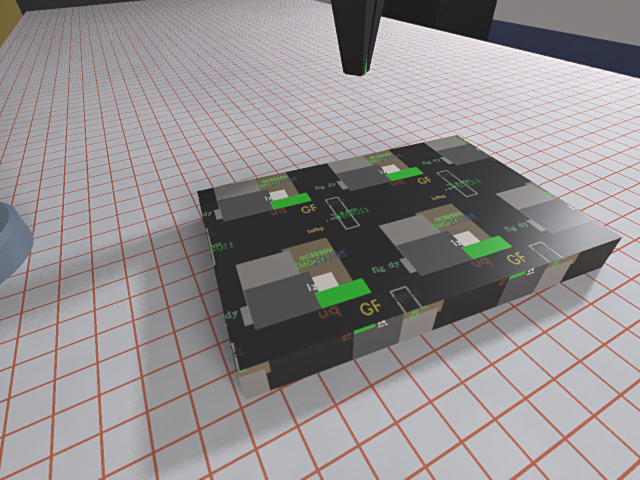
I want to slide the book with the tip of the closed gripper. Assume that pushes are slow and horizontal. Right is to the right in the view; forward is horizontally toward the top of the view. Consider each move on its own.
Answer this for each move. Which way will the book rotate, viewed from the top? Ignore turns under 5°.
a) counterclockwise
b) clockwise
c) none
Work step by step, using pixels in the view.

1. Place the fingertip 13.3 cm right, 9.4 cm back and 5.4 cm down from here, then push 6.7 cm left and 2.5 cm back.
Center of mass: (384, 226)
Path: (604, 218) to (501, 251)
Looking along the push, its line passes 4.6 cm left of the center of mass.
Pushing on the left turns it clockwise.
Answer: b

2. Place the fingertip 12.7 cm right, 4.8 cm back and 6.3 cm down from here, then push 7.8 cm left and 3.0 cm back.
Center of mass: (384, 226)
Path: (548, 187) to (442, 217)
Looking along the push, its line passes 0.1 cm left of the center of mass.
That leaves almost no lever to turn it.
Answer: c

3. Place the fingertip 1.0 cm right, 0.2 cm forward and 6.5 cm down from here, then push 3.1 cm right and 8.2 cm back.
Center of mass: (384, 226)
Path: (366, 159) to (429, 221)
Looking along the push, its line passes 3.2 cm left of the center of mass.
Pushing on the left turns it clockwise.
Answer: b

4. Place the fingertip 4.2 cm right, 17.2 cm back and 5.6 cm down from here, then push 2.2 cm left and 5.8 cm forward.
Center of mass: (384, 226)
Path: (489, 344) to (407, 248)
The line of the push goes through the center of mass.
That leaves almost no lever to turn it.
Answer: c

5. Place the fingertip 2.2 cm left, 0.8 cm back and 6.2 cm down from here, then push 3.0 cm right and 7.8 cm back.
Center of mass: (384, 226)
Path: (325, 163) to (376, 226)
Looking along the push, its line passes 0.1 cm right of the center of mass.
That leaves almost no lever to turn it.
Answer: c
